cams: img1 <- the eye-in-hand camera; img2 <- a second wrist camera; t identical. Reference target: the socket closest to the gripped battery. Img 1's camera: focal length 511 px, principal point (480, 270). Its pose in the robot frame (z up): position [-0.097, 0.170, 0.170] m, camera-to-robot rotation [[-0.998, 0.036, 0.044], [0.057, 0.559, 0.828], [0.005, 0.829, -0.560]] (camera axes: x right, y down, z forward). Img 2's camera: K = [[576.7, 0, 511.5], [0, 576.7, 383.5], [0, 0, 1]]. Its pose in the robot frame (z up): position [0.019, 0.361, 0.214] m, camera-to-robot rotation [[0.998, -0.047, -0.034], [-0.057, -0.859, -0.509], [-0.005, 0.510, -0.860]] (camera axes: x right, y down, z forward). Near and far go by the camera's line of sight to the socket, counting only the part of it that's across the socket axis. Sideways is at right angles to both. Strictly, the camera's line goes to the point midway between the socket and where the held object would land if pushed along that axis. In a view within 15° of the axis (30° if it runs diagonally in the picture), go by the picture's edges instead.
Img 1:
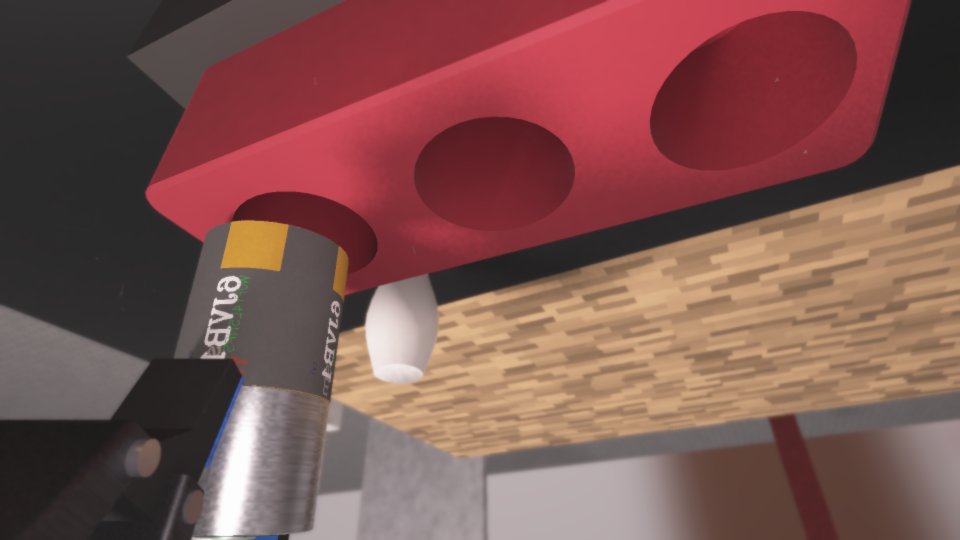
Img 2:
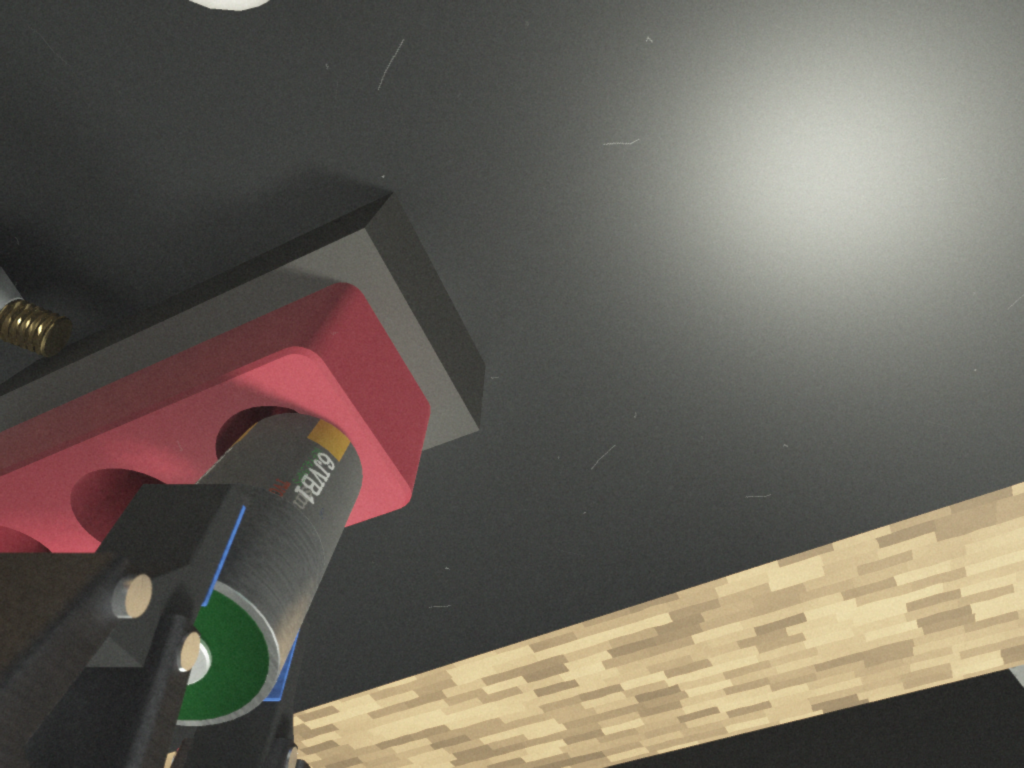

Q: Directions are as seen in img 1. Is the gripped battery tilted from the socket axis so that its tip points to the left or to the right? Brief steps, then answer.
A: Tip at (279, 251)
50 mm back along its center line: (237, 471)
If it were straight, that would be at (223, 464)
The difference has a component of 14.8 px to the right
At about 5.47 px/mm, that's 14.8 / 5.47 = 2.7 mm
Its back end leans asin(2.7 / 50) = 3° that way, so its tip points to the left
Answer: left

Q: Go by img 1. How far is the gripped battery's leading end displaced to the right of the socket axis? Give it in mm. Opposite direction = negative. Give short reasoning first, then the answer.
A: Tip at (279, 251), socket at (307, 238)
Gap along the axis ≈ 4.1 mm
Pushed straight in, it lands at (283, 238)
Its miss has a component of 23.2 px to the left
Scale that way ≈ 4.27 px/mm
Offset = 23.2 / 4.27 = 5.4 mm
Answer: -5.4

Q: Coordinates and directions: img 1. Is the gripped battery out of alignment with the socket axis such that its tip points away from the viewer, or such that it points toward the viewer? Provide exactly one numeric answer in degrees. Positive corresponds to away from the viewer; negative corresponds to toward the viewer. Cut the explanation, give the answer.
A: -10

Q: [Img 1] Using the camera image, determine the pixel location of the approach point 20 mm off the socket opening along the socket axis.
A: (291, 308)

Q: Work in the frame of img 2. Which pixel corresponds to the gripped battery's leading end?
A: (299, 470)

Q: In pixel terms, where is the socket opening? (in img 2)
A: (282, 460)

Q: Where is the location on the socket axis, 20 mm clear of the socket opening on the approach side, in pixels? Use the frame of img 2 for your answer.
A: (253, 512)

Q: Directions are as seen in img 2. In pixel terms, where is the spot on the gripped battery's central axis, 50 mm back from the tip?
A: (208, 605)

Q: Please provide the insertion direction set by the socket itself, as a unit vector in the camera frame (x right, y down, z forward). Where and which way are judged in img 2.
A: [0.01, -0.51, 0.86]

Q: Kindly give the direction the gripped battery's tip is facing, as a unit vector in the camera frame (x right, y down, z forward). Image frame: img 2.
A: [-0.02, -0.34, 0.94]

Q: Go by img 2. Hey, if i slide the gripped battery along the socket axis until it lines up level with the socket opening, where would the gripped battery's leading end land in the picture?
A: (304, 460)

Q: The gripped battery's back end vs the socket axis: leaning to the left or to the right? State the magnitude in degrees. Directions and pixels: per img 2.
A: left, 4°

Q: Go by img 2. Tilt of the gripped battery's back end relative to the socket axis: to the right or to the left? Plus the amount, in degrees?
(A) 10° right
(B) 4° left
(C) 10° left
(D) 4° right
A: B

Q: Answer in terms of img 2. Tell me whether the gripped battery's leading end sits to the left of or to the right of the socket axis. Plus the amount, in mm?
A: right, 5.1 mm

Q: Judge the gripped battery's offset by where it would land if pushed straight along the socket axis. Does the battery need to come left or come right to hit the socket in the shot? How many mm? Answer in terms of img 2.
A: Left, 5.1 mm
